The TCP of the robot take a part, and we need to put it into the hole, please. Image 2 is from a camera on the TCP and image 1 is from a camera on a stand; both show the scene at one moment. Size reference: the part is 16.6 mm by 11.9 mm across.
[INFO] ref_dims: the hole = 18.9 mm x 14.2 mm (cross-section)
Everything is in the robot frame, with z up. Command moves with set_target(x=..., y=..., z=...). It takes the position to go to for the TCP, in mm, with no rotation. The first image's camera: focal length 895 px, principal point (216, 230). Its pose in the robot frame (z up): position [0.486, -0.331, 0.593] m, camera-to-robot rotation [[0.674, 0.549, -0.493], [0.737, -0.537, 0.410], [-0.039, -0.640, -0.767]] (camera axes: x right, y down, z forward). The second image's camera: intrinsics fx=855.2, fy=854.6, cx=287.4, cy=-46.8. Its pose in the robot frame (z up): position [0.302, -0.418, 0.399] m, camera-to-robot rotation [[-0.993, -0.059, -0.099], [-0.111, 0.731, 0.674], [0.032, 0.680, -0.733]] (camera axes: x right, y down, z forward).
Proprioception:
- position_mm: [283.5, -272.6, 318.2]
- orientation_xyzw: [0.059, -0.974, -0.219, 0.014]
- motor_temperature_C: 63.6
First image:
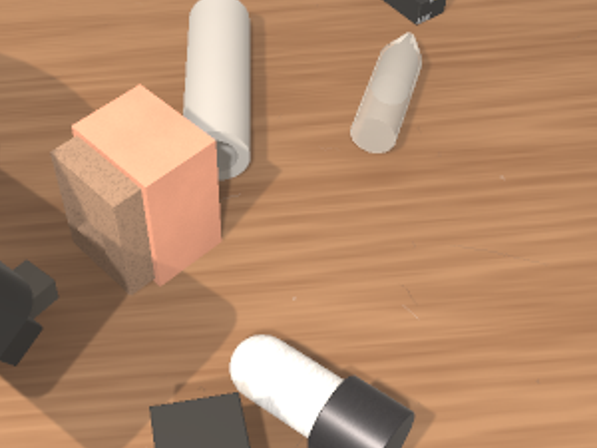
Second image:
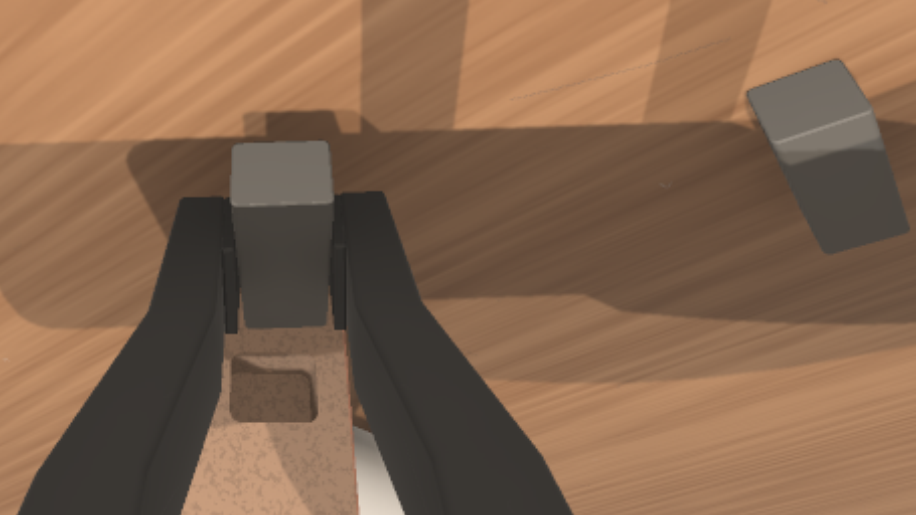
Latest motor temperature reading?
63.6 C

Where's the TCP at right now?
[283.5, -272.6, 318.2]
